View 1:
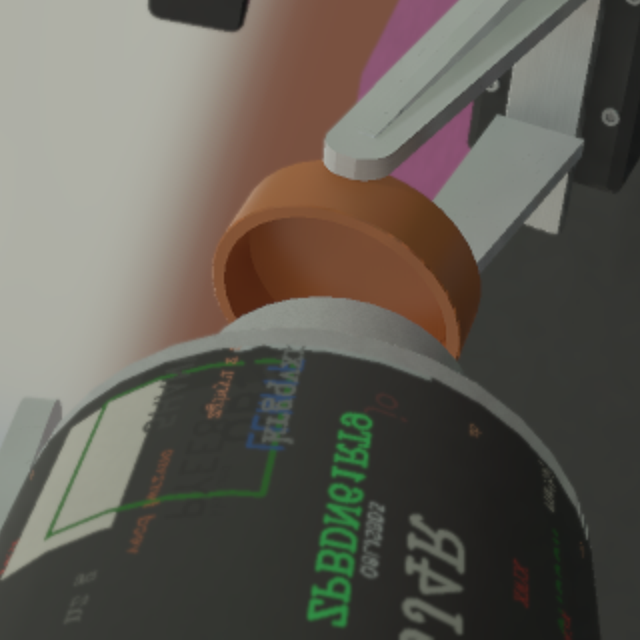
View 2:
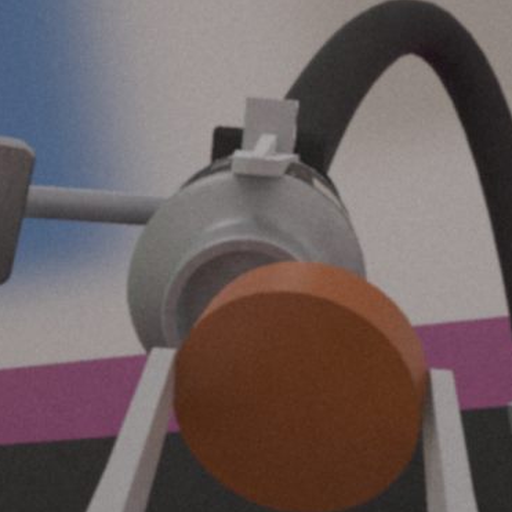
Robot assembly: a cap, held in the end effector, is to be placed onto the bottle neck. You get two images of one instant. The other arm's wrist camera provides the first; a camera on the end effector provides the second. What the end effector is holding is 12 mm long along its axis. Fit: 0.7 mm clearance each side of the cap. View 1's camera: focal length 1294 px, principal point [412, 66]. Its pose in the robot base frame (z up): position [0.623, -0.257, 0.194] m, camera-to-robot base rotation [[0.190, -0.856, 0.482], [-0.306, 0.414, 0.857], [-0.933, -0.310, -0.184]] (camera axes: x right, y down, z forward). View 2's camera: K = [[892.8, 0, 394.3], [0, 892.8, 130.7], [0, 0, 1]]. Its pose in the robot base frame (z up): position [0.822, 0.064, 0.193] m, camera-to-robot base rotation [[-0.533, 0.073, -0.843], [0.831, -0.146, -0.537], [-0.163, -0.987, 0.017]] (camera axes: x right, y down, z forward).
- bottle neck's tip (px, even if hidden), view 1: [331, 420]
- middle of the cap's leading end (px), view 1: [332, 311]
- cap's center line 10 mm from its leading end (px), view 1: [353, 272]
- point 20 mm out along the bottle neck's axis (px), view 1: [346, 333]
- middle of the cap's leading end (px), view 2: [309, 369]
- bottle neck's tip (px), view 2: [243, 315]
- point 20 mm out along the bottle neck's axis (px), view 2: [237, 340]
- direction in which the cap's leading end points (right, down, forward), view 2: [0.14, -0.28, 0.95]
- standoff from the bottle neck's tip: 47.5 mm
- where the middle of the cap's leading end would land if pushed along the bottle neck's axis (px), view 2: [306, 304]
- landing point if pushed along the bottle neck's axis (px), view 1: [293, 505]
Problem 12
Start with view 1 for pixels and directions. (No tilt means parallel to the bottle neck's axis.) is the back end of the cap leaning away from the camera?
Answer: no
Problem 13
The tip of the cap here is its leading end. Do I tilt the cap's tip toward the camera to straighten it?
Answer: Yes.
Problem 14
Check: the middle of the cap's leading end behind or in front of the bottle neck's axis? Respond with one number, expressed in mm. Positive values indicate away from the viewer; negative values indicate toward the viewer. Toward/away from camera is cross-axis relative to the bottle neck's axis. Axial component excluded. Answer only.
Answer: 15.2
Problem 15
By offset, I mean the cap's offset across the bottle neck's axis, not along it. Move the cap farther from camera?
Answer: No
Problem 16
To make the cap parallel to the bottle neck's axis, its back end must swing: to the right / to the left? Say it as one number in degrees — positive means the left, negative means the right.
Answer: 12.9
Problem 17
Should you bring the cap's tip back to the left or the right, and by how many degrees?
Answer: The right, 12.9°
